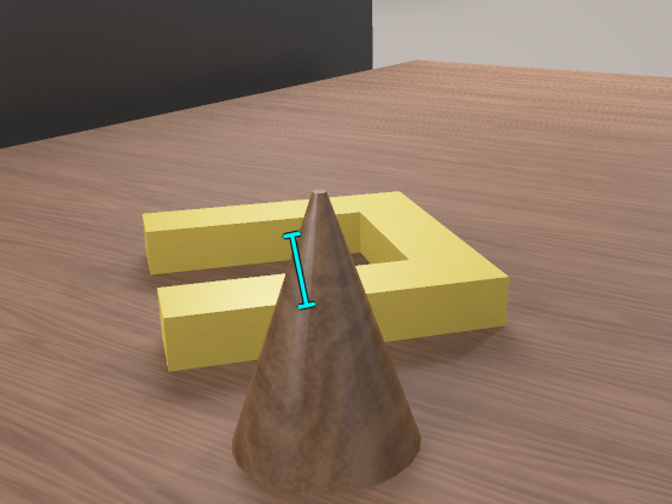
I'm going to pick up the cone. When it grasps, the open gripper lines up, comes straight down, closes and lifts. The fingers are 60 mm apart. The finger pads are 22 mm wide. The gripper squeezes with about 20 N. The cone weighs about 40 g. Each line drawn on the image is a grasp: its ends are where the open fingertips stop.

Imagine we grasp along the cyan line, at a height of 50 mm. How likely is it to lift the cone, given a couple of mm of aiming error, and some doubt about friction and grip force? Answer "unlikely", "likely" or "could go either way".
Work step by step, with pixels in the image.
Open fingertips: (291, 234) and (306, 305)
Way in: clear.
The fingers overlap it by 26 mm from their tips.
Width at the pads: 19 mm
Once gripped, the pads press on it about 20° from head-on.
Weight: about 40 g
Center of mass: (325, 377), 2 mm horizontally from the middle of where it's gripped
The pads can hold that.
Answer: likely
